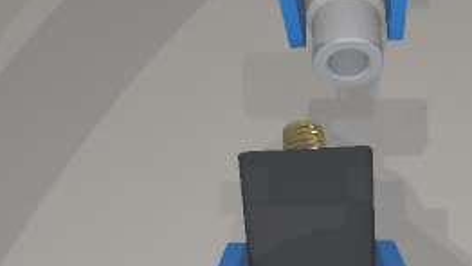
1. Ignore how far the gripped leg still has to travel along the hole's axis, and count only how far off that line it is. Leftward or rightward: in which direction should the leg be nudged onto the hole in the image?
Rightward
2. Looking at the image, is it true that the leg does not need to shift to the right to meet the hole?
No
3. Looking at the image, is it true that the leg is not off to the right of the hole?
Yes
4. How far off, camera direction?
4.7 mm too close to the camera.
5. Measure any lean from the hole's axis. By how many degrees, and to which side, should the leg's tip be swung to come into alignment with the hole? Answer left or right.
2 degrees, right
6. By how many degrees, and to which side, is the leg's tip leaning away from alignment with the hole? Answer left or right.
2 degrees, left
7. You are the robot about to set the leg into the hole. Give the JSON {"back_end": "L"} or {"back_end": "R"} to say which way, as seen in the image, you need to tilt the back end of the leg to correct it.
{"back_end": "L"}
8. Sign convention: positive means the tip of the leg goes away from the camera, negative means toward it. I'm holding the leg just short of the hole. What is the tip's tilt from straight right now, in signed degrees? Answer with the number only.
-3
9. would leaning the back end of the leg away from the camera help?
no
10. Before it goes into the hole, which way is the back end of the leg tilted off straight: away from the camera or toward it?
The back end is tilted 3° away from the camera.
